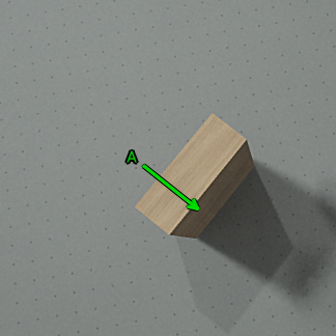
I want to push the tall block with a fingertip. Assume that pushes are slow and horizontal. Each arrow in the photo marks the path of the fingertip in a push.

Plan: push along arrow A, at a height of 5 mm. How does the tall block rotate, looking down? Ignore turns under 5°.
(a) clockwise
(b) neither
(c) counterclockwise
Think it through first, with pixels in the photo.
The push goes from (144, 166) to (197, 208).
In the photo, it goes mostly right.
The center of mass is at (203, 183). Projected to the push's height, it's at (211, 190).
The push's line passes below the center of mass.
Pushing right, below the center of mass, turns it counterclockwise.
Answer: c
